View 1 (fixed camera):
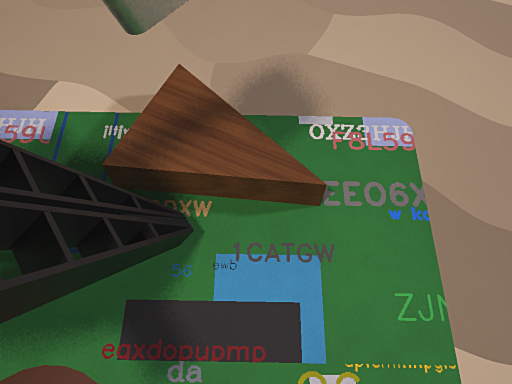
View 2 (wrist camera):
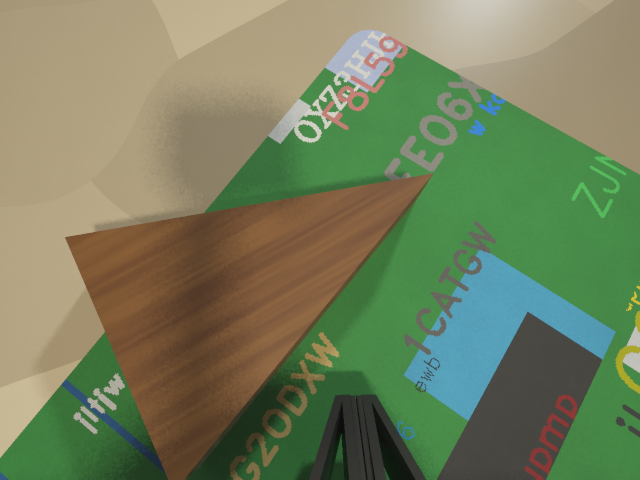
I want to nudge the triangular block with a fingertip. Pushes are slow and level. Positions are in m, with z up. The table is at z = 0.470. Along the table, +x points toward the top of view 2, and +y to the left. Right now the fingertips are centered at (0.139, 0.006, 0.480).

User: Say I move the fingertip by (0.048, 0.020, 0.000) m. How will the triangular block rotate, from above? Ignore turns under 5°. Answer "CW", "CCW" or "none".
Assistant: CCW

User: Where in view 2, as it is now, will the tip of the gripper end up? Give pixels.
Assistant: (285, 241)

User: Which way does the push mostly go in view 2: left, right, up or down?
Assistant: up
